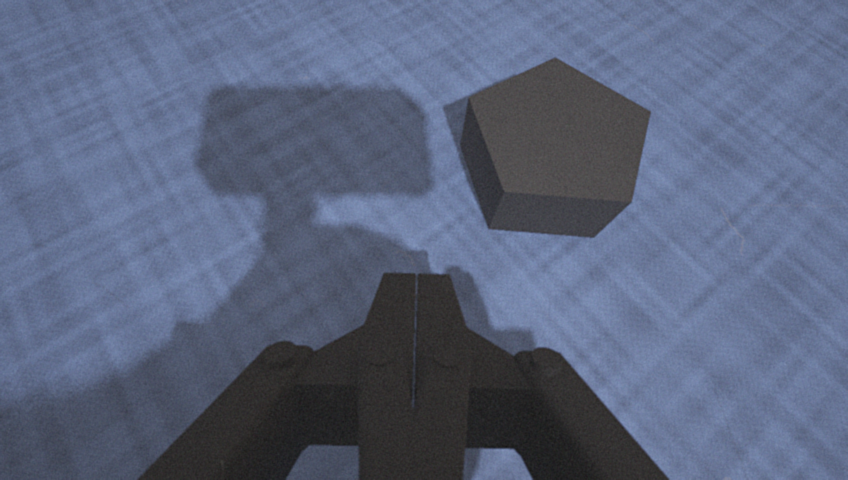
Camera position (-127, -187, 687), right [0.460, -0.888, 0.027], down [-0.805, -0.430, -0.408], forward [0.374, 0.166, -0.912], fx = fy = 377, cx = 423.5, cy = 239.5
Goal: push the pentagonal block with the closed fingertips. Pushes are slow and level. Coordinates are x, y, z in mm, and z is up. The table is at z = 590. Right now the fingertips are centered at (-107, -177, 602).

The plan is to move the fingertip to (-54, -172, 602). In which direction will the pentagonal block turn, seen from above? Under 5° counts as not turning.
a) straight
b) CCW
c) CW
c

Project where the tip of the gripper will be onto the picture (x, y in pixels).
(485, 132)

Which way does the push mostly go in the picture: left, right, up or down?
up

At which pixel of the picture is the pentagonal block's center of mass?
(548, 152)
